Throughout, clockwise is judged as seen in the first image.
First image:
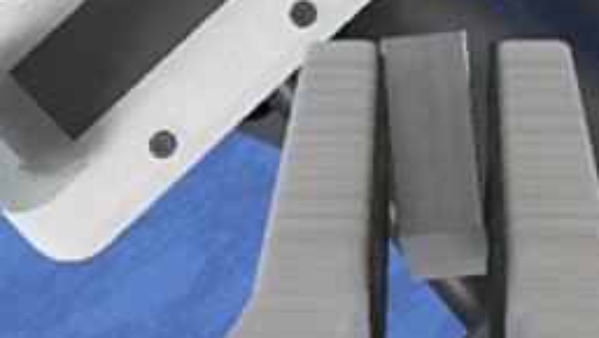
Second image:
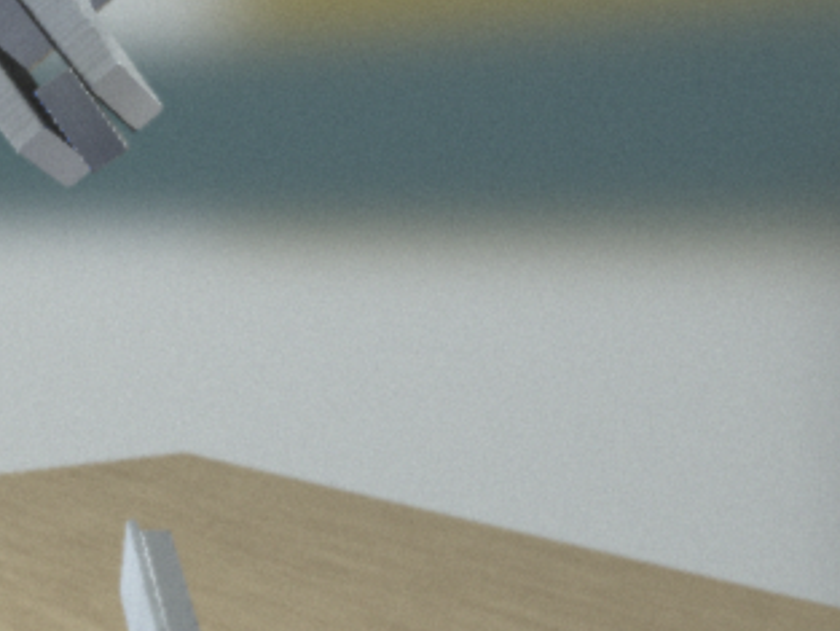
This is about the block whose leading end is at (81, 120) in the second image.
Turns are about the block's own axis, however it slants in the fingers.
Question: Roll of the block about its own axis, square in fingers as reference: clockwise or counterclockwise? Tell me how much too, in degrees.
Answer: counterclockwise, 5 degrees
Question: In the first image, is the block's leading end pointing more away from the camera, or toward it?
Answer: away
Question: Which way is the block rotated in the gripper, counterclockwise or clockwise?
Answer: counterclockwise
